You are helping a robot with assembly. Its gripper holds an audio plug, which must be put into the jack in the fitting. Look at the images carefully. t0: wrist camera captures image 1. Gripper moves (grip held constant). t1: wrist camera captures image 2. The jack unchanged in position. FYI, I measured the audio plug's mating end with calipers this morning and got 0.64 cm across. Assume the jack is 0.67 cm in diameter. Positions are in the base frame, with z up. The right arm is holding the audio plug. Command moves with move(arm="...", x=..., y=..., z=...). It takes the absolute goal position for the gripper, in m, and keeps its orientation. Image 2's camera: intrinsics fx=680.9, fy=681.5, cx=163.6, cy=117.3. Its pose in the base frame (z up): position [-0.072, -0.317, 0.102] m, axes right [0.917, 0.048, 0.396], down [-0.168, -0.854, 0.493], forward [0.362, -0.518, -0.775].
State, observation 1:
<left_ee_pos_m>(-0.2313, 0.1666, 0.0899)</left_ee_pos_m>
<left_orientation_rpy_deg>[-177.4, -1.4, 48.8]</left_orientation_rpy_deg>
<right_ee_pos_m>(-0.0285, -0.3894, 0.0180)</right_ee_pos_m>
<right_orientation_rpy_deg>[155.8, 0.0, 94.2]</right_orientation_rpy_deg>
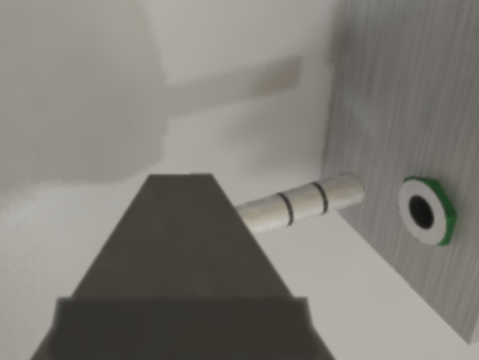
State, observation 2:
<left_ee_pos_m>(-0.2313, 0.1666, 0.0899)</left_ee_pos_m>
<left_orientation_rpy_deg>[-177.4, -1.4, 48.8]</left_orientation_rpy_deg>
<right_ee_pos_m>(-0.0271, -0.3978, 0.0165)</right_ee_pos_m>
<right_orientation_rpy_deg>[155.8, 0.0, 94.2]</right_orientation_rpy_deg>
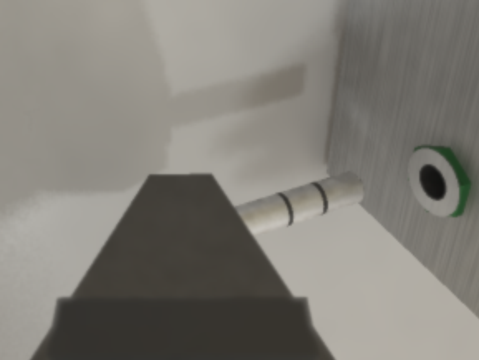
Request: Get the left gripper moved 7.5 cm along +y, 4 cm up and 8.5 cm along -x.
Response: move(arm="left", x=-0.3163, y=0.2416, z=0.1299)
